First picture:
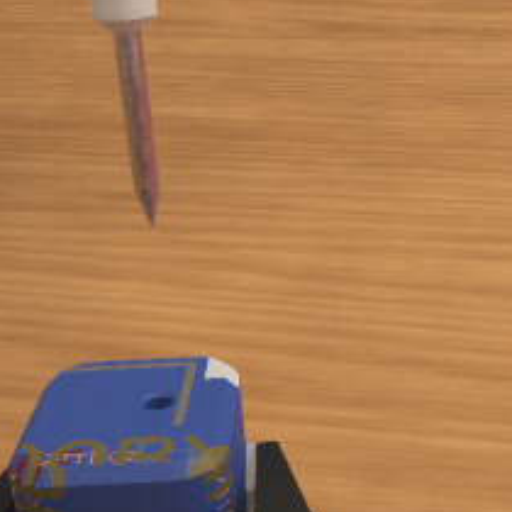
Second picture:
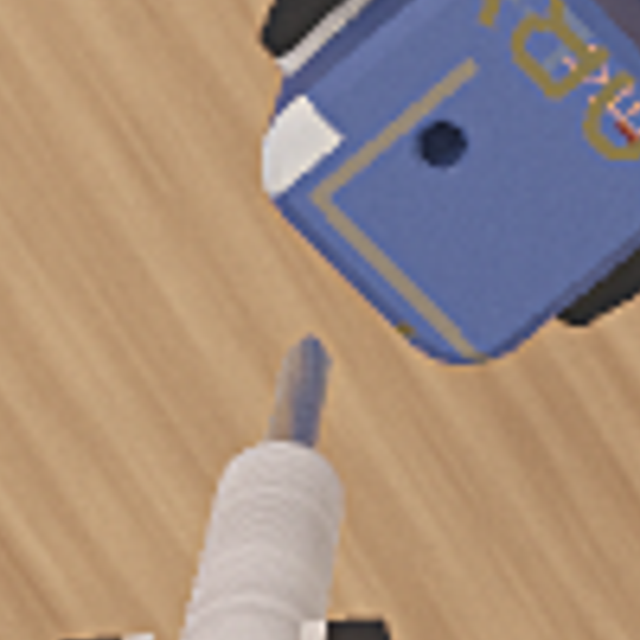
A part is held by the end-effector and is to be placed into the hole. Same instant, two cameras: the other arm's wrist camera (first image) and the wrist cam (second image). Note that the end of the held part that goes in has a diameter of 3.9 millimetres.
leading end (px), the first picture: (152,225)
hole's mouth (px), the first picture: (157,400)
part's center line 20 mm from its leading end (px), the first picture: (135,93)
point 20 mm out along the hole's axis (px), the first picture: (140,276)
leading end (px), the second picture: (312,336)
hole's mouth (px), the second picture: (442,147)
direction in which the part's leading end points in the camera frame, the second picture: [-0.10, -0.32, 0.94]
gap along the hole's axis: 23 mm
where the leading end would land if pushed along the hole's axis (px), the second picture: (331,242)
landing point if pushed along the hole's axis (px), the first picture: (169,358)
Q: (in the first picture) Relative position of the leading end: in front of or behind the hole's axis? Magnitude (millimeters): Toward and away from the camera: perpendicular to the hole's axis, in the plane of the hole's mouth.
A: 13 mm behind
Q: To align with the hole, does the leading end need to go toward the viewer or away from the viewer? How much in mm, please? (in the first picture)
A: 13 mm toward
